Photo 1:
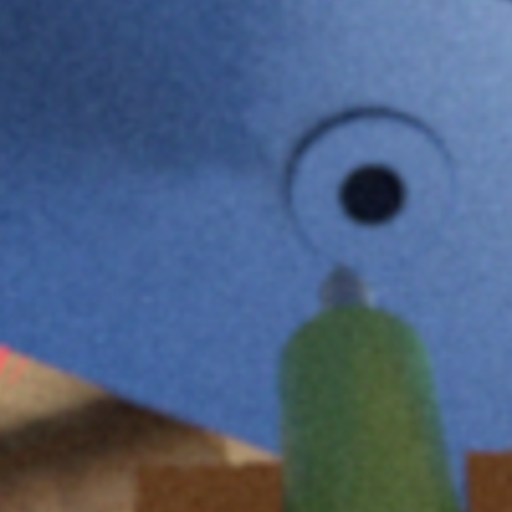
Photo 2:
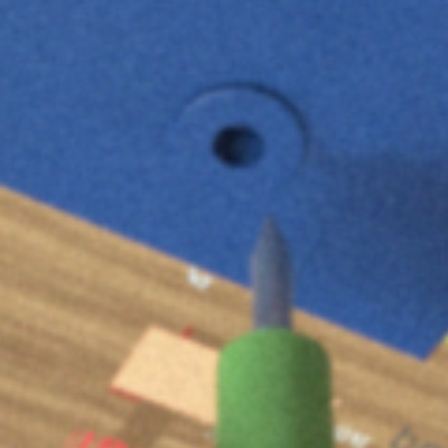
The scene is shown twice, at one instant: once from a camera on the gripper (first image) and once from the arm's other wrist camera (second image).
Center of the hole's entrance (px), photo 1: (372, 195)
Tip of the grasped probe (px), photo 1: (340, 264)
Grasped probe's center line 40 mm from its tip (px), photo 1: (365, 462)
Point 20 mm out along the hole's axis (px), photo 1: (394, 282)
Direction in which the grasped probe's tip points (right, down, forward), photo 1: [-0.08, -0.45, 0.89]
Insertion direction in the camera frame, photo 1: [-0.12, -0.50, 0.86]
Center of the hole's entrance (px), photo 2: (238, 146)
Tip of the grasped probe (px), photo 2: (271, 215)
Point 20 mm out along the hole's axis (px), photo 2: (232, 251)
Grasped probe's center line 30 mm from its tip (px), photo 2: (274, 407)
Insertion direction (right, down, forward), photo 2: [0.01, -0.76, 0.65]
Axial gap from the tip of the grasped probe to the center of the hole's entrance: 14 mm
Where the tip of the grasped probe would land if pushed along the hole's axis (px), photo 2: (274, 143)
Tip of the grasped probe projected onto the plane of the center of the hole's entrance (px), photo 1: (328, 204)
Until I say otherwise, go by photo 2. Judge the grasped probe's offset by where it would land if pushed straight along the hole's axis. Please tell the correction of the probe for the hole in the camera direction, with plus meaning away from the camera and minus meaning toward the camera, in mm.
+1 mm
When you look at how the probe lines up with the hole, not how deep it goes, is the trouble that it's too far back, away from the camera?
No
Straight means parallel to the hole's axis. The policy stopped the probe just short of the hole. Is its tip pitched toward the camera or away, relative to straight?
Its tip is pitched toward the camera.
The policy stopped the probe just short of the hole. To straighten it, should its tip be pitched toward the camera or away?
Its tip should be pitched away from the camera.
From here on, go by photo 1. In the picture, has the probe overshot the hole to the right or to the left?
It has overshot to the left.
